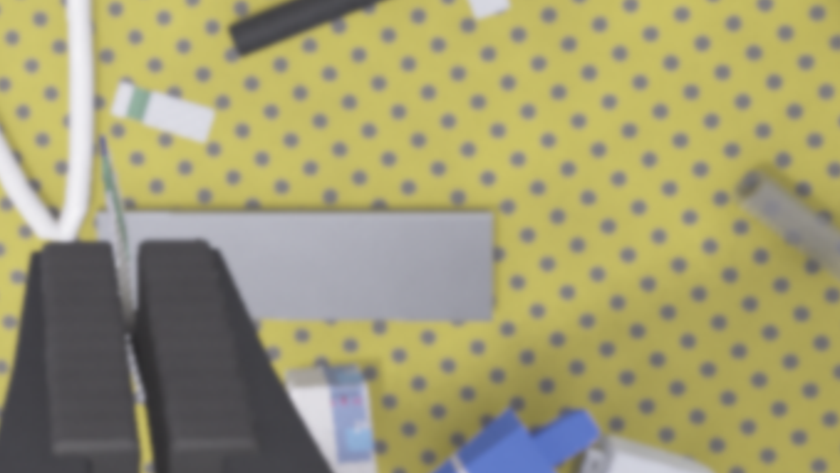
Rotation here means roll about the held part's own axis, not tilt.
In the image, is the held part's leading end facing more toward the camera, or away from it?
away

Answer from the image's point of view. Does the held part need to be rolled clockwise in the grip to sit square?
yes

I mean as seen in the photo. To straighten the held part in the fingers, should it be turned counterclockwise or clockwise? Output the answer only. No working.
clockwise
